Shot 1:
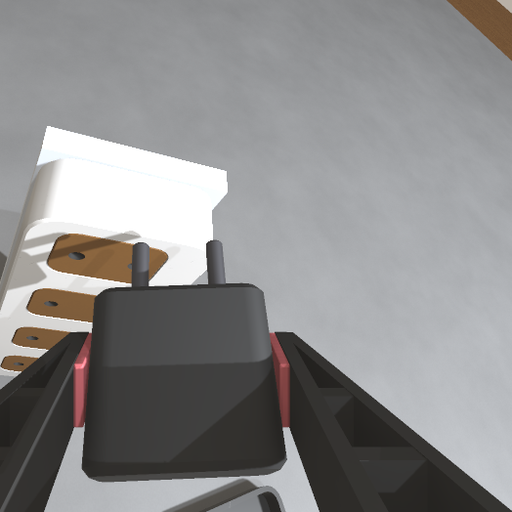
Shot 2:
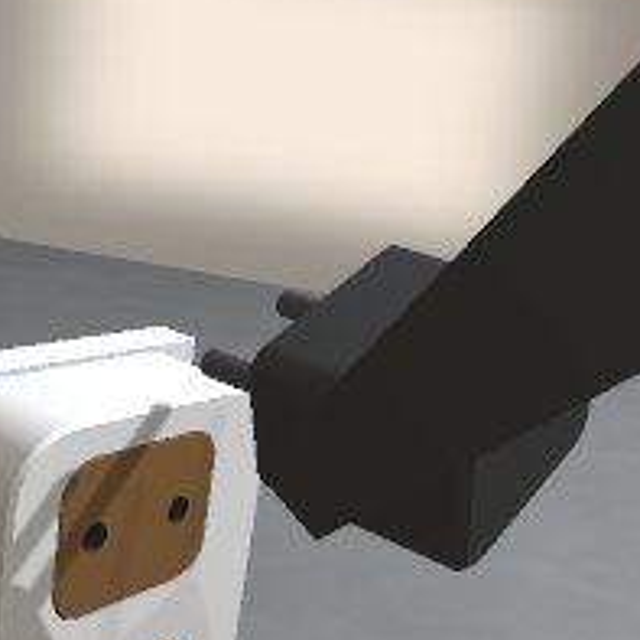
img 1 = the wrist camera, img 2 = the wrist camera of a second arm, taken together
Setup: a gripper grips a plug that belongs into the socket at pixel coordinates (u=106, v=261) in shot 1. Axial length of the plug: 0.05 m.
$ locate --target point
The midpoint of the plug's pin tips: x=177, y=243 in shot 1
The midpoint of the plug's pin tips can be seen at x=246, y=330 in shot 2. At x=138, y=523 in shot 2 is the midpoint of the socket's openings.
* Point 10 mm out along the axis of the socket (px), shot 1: x=103, y=292
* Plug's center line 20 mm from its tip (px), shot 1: x=179, y=322
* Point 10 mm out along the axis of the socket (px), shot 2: x=183, y=546
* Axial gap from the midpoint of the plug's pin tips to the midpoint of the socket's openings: 8.3 mm
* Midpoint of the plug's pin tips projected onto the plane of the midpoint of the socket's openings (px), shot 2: x=206, y=316
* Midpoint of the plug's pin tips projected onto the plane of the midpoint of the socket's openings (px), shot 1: x=177, y=216
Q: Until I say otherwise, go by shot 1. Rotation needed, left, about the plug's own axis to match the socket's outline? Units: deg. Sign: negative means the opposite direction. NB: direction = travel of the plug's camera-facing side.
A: -22
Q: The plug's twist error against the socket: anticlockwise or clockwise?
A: The twist error is anticlockwise.
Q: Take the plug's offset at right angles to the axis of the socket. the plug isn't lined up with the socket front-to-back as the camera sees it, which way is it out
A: forward, toward the camera
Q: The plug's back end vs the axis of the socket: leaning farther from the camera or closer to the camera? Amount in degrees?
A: 2 degrees farther
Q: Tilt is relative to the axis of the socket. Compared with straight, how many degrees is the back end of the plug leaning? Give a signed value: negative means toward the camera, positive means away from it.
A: +2°
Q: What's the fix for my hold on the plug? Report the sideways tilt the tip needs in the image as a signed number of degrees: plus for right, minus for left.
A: 2°
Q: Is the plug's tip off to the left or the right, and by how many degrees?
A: The left, 2°
